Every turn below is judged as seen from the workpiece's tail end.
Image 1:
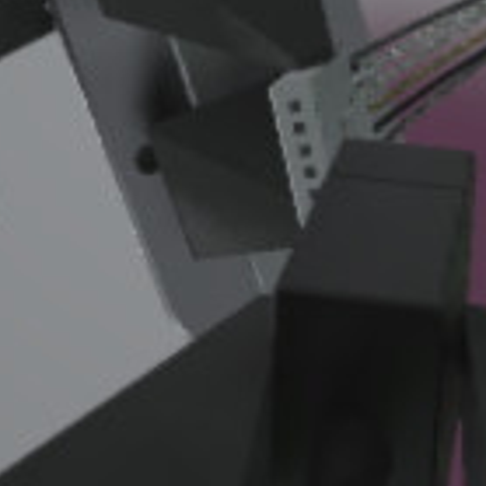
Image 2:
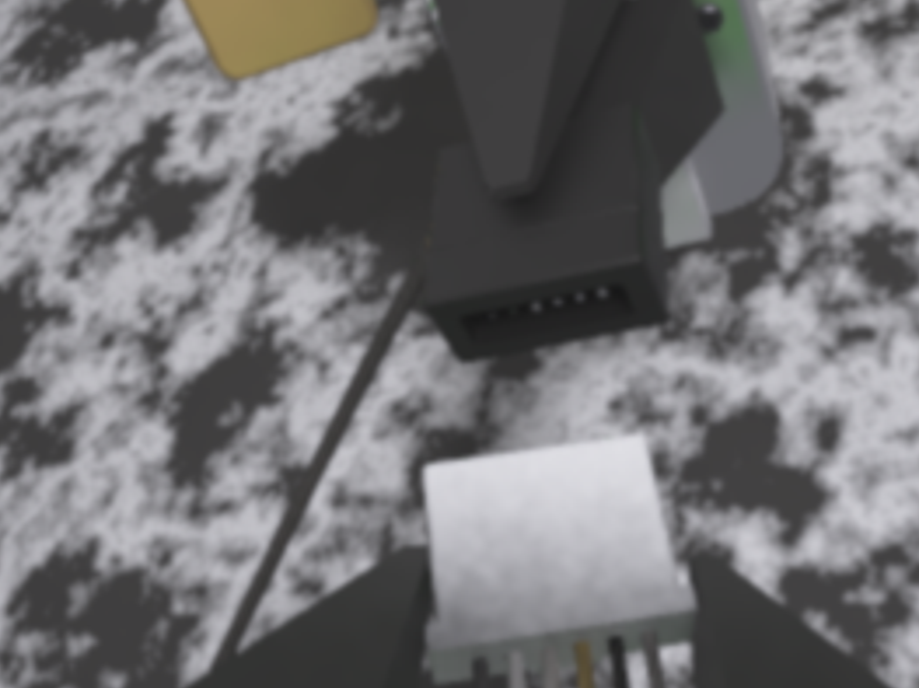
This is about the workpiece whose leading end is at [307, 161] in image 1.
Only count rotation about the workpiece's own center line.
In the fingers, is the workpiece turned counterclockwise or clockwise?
Counterclockwise
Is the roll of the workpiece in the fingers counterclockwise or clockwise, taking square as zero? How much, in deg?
3° counterclockwise
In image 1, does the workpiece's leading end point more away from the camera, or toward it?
Toward
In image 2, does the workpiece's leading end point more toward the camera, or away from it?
Away
